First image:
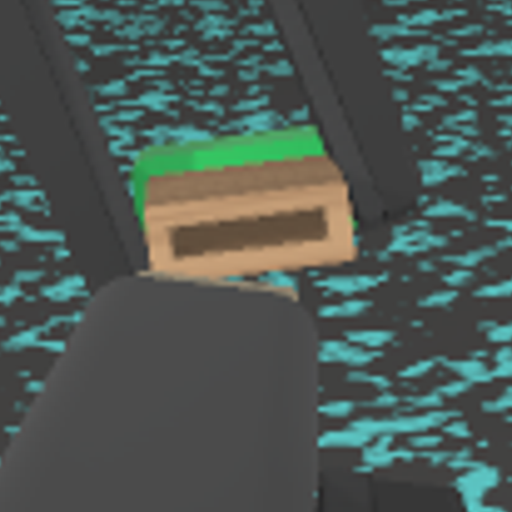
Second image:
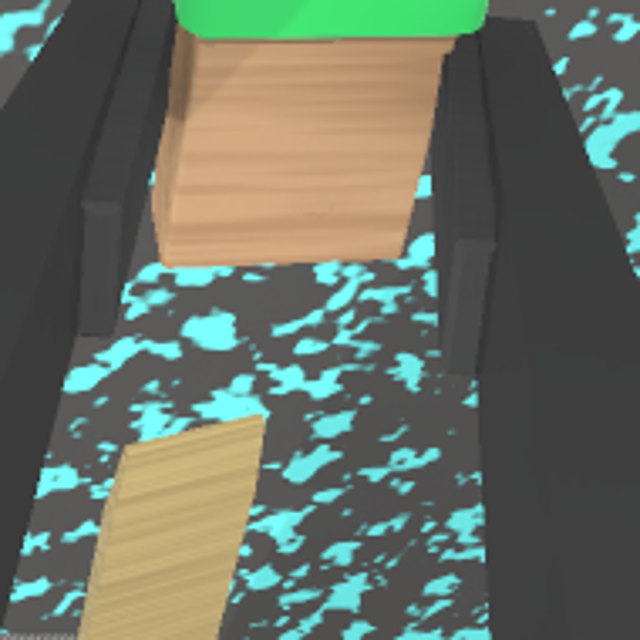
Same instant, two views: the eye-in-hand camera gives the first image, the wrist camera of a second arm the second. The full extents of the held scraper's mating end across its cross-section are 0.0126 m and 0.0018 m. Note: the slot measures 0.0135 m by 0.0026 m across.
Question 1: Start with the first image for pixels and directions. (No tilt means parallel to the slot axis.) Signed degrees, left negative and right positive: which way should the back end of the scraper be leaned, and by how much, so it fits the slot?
+3°

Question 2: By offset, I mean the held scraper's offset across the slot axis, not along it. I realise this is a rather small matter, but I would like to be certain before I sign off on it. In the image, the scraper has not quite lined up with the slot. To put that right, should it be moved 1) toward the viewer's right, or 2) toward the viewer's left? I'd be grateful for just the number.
1

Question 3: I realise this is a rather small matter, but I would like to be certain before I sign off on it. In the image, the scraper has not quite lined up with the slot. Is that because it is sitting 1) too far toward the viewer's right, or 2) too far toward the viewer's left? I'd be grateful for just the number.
2

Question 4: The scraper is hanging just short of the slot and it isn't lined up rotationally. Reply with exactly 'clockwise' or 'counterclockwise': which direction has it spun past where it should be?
clockwise

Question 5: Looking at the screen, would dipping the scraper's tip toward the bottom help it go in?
No
